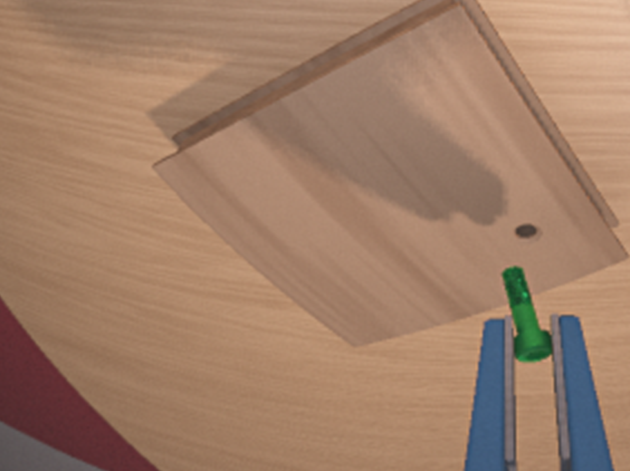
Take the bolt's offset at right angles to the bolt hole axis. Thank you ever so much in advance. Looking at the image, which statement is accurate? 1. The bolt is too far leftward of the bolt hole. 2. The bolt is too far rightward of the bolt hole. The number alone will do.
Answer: 1
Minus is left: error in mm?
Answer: -3.8 mm
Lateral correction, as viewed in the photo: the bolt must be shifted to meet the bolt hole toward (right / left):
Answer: Right
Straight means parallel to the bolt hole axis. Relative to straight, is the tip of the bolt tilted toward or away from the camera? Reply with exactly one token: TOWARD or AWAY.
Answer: TOWARD
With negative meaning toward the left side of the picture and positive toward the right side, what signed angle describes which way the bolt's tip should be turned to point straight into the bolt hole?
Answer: +8°
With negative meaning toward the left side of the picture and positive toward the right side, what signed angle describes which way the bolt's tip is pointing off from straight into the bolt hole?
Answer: -8°
